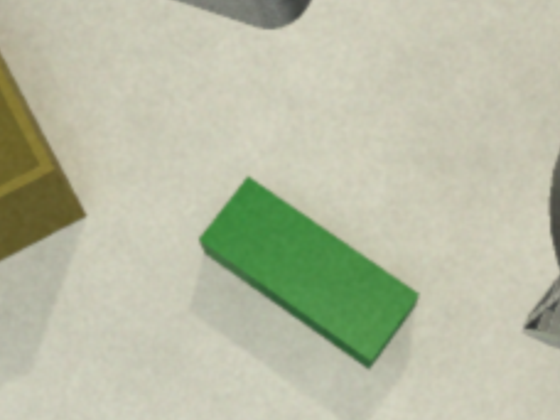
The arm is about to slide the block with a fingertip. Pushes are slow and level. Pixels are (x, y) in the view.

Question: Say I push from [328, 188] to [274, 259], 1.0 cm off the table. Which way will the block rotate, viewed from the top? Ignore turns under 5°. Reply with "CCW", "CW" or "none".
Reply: CCW
